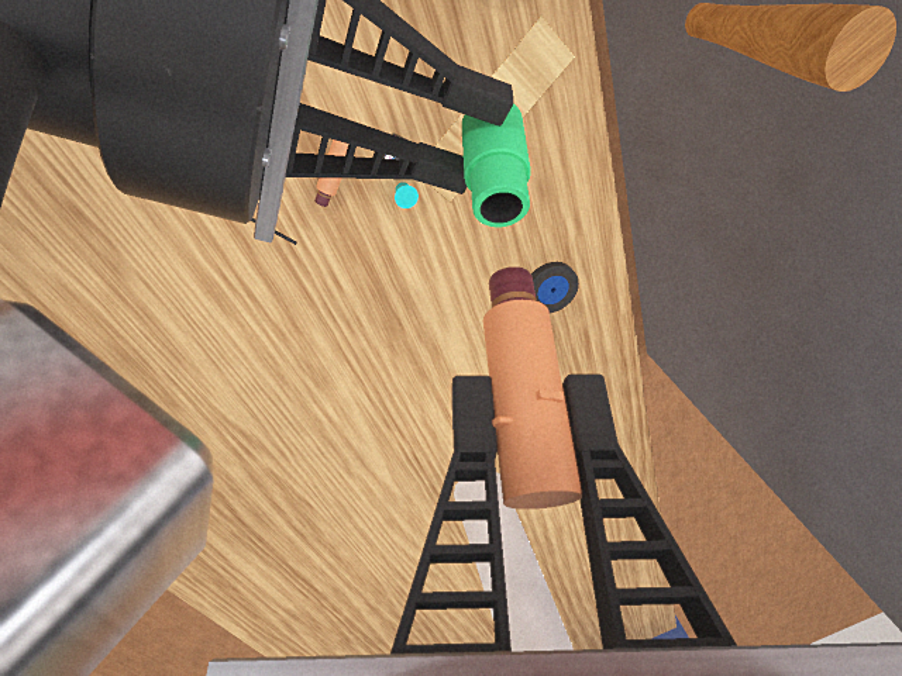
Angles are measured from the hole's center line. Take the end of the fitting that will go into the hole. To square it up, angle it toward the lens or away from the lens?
Away from the lens
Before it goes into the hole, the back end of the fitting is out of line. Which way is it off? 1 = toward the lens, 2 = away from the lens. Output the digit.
2
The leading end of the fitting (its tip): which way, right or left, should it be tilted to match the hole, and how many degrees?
Right, 2°
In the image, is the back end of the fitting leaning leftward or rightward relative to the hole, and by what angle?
Rightward, 2°
